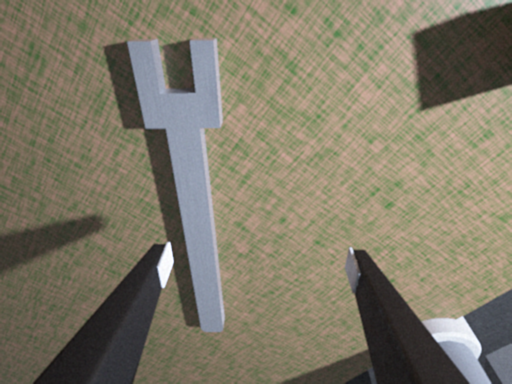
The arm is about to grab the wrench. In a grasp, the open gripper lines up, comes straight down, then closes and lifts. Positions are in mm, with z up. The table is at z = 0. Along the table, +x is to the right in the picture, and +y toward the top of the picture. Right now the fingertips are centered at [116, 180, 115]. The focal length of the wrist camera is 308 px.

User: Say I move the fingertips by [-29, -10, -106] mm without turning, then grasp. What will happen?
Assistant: It swings in the fingers, since they grip too far from its center of mass.

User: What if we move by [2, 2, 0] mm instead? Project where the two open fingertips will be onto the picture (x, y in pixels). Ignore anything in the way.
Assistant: [175, 248] and [351, 253]

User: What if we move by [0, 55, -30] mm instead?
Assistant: [171, 120] and [350, 124]

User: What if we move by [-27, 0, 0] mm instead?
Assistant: [117, 251] and [290, 256]

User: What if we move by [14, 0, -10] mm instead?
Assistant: [203, 239] and [369, 244]

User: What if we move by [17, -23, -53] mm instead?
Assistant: [222, 223] and [349, 227]

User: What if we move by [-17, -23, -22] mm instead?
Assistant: [158, 254] and [302, 259]

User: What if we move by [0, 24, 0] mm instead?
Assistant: [163, 211] and [355, 217]
